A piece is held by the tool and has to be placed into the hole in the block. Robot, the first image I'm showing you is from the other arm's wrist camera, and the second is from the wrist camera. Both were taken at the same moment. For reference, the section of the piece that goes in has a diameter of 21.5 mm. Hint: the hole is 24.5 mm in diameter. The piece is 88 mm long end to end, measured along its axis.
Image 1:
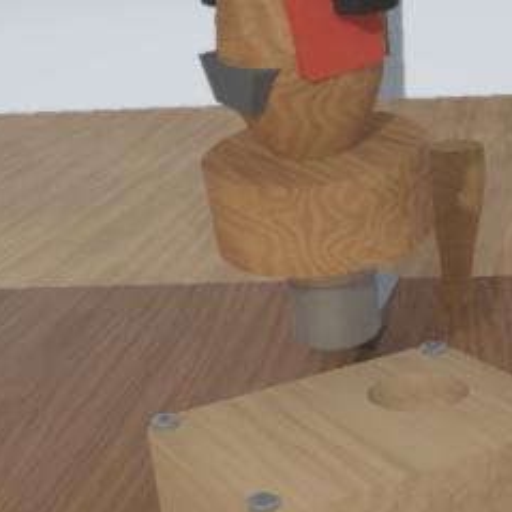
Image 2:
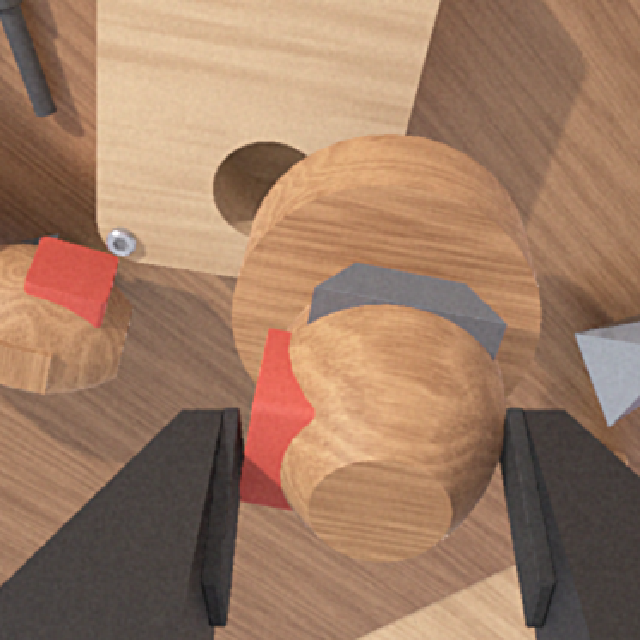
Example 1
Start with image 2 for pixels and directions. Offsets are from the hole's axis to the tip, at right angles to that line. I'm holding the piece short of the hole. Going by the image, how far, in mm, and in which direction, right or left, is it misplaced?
24.8 mm, right

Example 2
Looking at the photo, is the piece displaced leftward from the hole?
No

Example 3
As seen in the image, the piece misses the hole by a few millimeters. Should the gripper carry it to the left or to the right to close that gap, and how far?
To the left, 24.8 mm

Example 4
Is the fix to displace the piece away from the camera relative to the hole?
Yes

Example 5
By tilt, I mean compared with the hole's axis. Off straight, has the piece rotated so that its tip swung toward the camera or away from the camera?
Away from the camera

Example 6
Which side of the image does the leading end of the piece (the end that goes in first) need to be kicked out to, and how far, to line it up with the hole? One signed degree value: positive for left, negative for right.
3°
